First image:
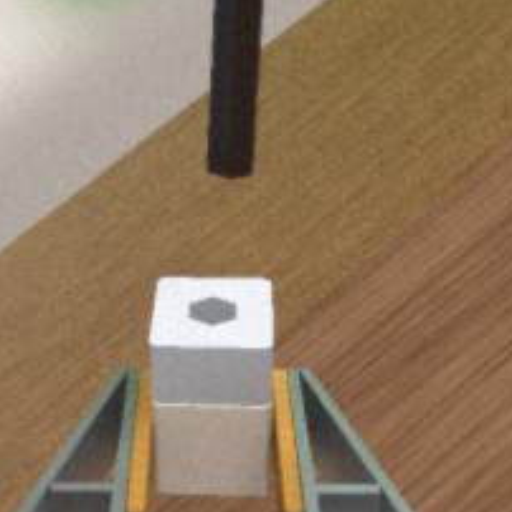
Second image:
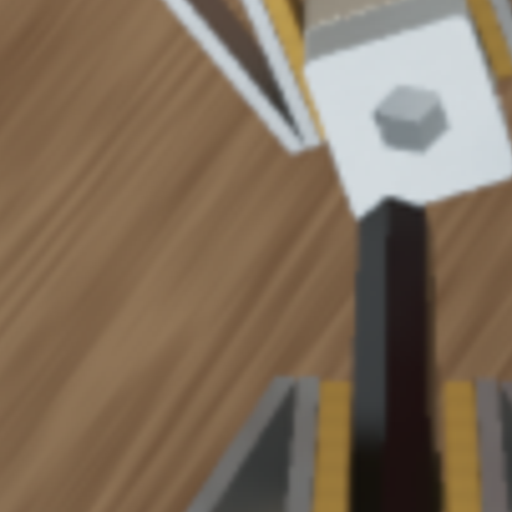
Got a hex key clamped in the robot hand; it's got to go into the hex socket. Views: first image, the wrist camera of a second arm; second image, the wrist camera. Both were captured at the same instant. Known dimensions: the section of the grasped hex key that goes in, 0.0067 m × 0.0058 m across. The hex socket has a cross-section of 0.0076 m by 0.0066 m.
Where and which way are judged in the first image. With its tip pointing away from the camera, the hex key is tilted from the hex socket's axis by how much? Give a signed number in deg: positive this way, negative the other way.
-2
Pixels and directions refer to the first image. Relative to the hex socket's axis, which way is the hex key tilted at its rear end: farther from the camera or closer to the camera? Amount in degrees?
2° farther
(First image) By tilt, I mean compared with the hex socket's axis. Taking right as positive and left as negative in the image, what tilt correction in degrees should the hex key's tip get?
3°
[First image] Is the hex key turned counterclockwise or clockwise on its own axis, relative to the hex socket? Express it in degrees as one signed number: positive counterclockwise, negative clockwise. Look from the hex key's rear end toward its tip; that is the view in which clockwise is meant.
-5
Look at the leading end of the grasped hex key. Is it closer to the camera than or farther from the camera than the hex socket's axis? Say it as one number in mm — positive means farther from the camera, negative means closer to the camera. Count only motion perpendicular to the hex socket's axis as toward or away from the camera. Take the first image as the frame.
0
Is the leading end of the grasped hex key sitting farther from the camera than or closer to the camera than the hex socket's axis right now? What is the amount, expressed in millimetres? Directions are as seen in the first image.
0 mm
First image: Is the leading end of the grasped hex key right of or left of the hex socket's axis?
right
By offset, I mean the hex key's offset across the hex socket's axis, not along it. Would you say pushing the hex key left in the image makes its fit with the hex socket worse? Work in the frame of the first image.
No
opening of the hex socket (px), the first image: (212, 310)
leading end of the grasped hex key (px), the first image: (230, 170)
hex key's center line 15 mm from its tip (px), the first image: (235, 61)
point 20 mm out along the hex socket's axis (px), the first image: (211, 179)
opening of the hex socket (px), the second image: (410, 119)
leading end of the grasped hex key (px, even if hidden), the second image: (395, 226)
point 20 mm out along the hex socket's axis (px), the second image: (421, 208)
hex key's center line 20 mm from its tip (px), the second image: (395, 347)
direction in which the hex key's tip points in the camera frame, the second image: [0.06, -0.29, 0.96]
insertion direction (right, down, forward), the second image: [0.02, -0.25, 0.97]
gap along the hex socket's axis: 21 mm
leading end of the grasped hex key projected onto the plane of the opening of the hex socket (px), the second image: (387, 130)
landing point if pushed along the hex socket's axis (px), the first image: (230, 309)
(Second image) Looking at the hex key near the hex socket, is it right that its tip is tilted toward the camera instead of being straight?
Yes
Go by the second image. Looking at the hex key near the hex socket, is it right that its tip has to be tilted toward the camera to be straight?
No
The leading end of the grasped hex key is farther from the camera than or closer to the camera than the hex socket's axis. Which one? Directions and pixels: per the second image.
farther
